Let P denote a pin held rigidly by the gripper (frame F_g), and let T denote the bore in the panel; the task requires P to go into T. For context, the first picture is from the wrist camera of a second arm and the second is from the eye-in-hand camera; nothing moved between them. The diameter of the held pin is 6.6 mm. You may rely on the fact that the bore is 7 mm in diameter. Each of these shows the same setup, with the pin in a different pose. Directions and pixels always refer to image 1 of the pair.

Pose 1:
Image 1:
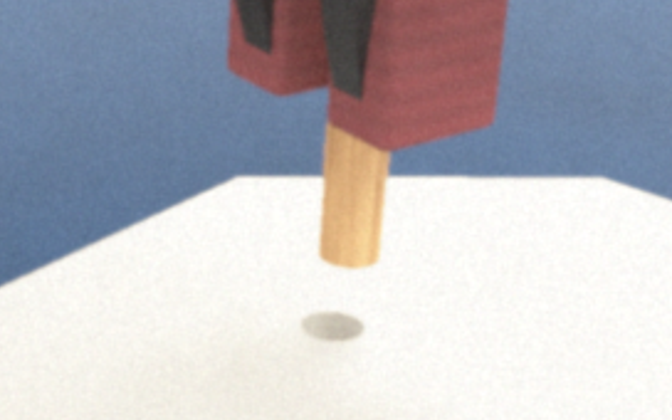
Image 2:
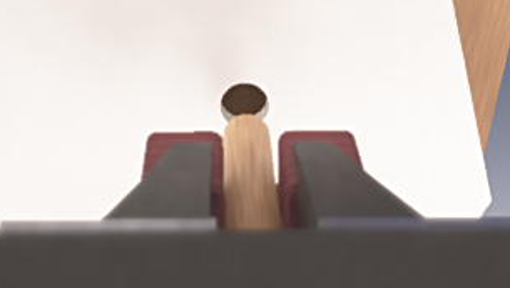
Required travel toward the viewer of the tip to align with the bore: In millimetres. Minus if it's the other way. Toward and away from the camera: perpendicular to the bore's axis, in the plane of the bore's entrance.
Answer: 1
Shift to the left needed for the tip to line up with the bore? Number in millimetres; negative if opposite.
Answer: 1

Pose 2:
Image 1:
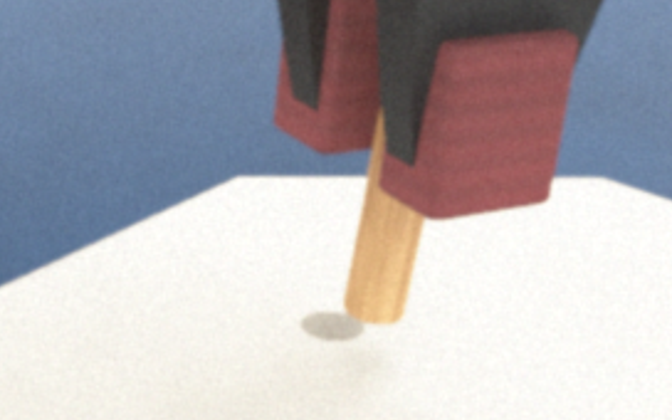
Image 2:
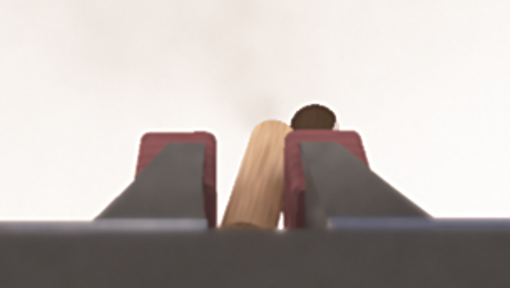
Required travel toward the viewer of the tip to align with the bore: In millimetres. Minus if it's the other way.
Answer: -4
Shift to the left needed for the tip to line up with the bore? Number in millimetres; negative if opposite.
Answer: 4

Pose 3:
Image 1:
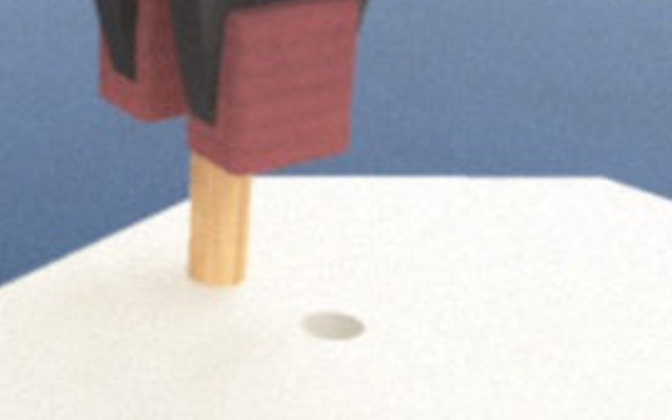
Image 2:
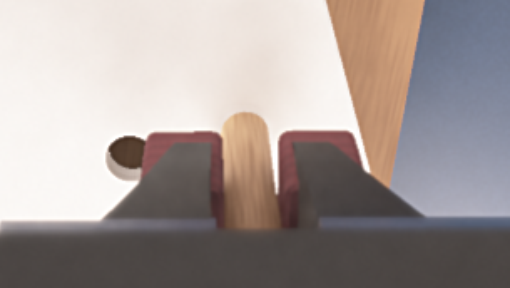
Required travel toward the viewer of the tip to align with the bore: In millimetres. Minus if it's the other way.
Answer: 10
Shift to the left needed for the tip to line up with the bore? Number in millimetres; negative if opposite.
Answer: -13

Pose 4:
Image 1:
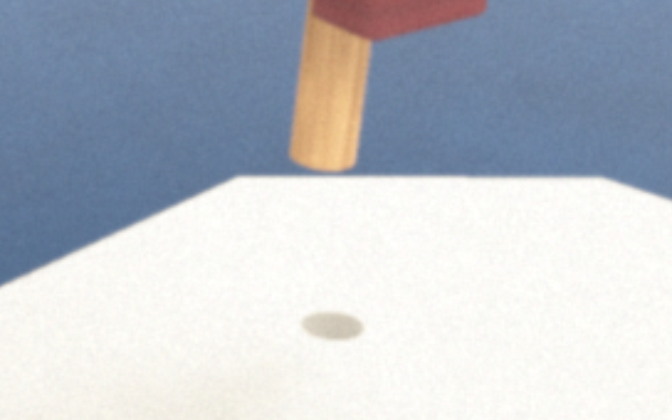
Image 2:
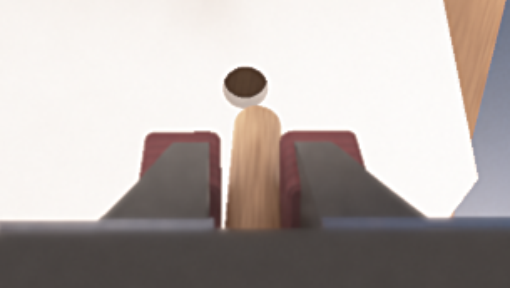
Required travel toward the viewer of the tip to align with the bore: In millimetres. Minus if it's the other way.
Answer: 0
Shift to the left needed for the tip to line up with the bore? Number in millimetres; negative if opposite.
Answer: -2

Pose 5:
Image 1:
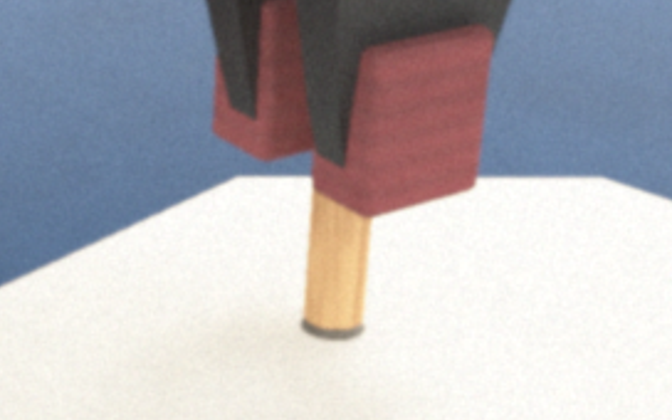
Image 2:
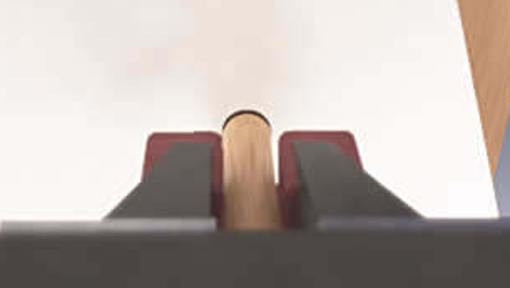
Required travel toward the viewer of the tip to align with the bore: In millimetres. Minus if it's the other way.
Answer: 0
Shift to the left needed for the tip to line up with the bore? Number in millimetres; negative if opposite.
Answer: 0
